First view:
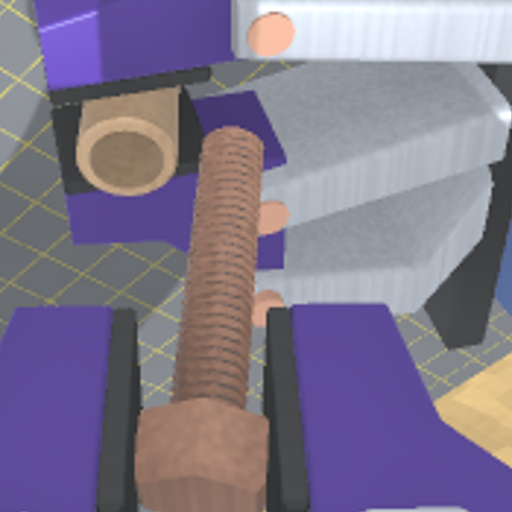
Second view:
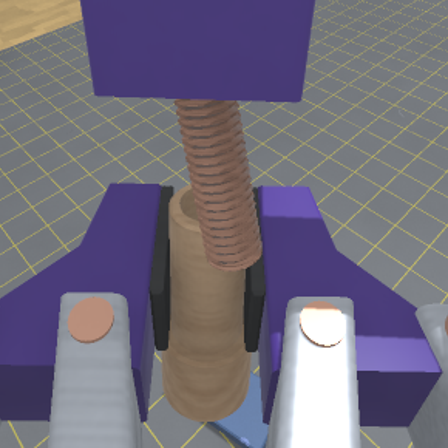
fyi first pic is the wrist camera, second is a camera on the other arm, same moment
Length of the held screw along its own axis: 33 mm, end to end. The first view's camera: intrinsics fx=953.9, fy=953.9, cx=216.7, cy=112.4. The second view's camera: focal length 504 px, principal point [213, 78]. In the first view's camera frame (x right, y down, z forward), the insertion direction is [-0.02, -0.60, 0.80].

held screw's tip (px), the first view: [233, 146]
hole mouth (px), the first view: [126, 160]
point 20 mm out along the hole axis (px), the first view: [112, 320]
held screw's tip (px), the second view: [234, 253]
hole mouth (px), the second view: [209, 202]
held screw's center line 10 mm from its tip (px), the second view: [218, 167]
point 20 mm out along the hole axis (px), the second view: [212, 50]
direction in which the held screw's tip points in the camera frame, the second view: [0.17, 0.94, 0.30]
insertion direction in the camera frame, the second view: [-0.02, 0.92, 0.40]
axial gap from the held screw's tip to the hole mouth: 2 mm
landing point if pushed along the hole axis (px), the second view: [233, 265]
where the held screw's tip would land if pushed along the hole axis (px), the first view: [232, 135]
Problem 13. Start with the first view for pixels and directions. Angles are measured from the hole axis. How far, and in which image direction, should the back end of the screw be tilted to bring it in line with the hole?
5° to the right
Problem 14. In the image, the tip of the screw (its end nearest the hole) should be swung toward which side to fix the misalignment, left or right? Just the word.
left
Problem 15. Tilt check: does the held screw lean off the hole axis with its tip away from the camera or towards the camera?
towards
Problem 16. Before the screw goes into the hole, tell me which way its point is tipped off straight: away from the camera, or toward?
Toward
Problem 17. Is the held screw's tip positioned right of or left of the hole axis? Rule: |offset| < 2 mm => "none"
right
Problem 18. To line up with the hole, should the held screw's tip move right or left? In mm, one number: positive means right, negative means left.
-10
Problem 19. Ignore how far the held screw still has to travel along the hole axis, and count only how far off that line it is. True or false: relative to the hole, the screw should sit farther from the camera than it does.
True
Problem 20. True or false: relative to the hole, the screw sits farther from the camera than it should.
False
